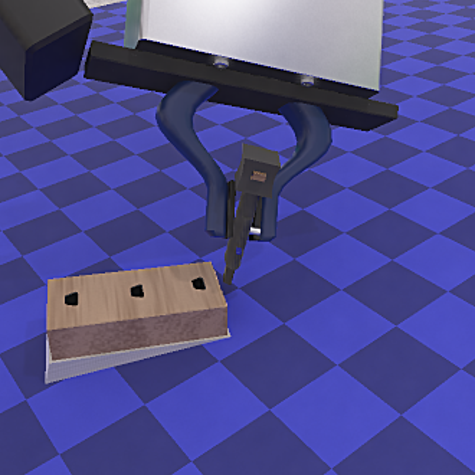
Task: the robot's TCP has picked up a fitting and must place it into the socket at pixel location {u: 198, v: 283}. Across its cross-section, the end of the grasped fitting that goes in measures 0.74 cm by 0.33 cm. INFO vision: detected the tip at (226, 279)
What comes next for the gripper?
Tilt the fitting's back end 12° left and 3° towards the camera, pivoting on its tip. Roll it 13° counterclockwise, as seen from its back end. Move the fitting 11 mm left and 1 mm towards the camera. Then push it straight in.
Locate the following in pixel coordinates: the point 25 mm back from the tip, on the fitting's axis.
(241, 225)
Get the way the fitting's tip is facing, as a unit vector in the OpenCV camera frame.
[-0.28, 0.84, 0.47]
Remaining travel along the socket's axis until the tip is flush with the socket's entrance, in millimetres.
1 mm
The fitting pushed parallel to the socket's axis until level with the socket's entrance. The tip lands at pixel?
(226, 282)
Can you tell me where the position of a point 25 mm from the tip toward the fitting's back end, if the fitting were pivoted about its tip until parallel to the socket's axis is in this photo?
(227, 225)
